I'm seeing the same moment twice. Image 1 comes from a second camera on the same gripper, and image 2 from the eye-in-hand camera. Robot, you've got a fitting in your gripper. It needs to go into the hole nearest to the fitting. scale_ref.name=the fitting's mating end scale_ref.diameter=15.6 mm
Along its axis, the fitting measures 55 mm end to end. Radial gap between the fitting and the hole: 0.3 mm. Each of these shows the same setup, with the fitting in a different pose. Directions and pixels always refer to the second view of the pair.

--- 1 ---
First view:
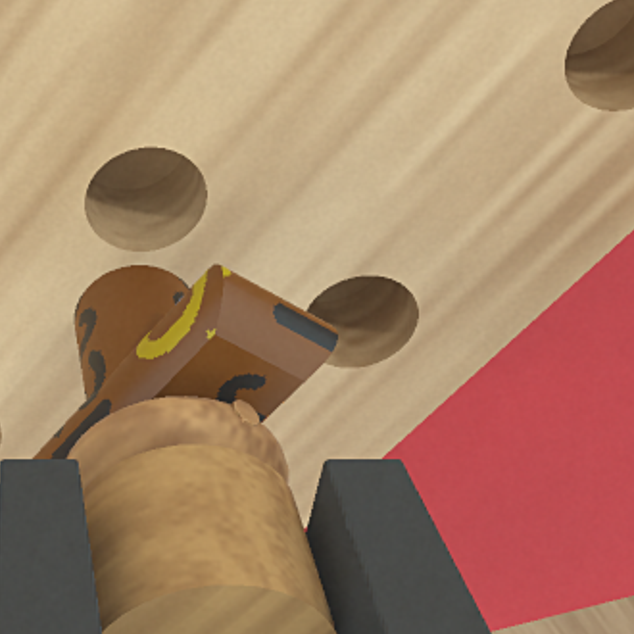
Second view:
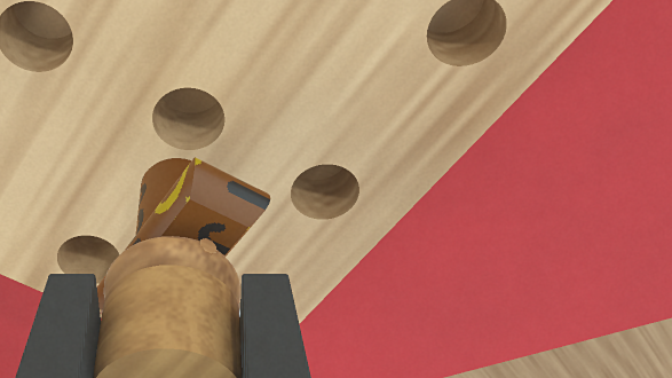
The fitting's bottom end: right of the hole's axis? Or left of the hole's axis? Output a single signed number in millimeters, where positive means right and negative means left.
-1
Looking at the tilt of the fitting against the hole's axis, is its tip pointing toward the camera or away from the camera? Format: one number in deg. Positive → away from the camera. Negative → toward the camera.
-2
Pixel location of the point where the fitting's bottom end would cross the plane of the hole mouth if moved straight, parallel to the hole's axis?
[179, 154]

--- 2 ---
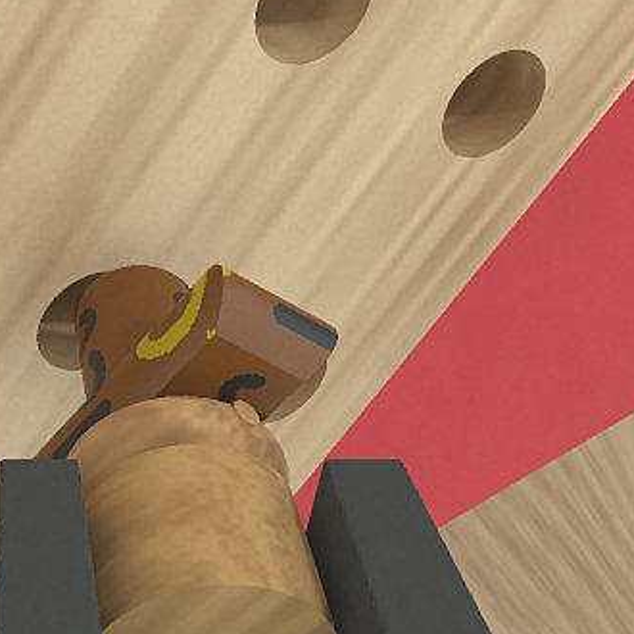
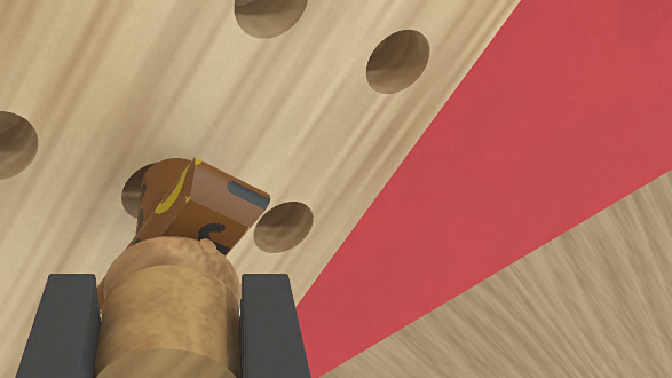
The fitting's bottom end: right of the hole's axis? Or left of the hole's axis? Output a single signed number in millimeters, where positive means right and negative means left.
5
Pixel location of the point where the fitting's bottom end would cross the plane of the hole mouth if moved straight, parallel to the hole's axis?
[171, 174]
